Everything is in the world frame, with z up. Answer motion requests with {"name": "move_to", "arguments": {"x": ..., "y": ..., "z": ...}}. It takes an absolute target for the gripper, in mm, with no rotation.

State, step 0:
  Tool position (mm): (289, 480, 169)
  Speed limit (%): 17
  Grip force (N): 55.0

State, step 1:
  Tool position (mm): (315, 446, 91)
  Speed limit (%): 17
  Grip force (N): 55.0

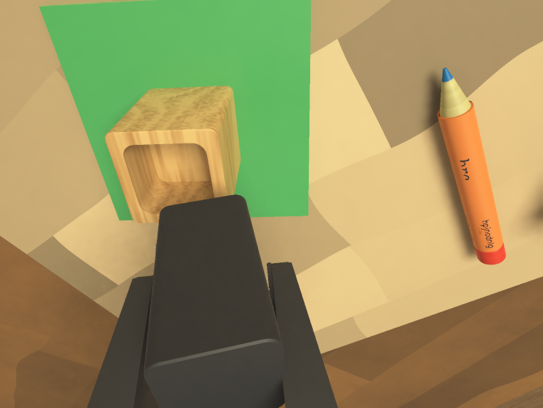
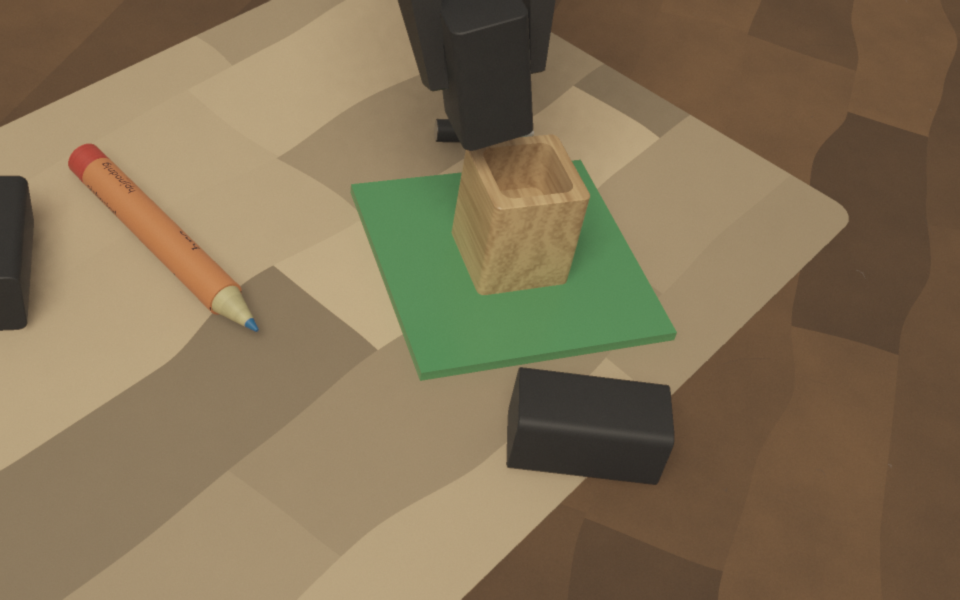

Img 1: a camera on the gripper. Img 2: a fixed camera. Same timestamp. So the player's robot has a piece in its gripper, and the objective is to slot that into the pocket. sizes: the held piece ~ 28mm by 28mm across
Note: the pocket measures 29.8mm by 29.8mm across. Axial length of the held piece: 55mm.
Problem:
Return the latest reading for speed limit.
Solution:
17%
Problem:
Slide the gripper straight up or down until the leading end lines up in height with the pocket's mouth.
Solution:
{"name": "move_to", "arguments": {"x": 315, "y": 446, "z": 73}}
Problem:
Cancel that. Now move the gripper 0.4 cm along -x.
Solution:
{"name": "move_to", "arguments": {"x": 311, "y": 446, "z": 91}}
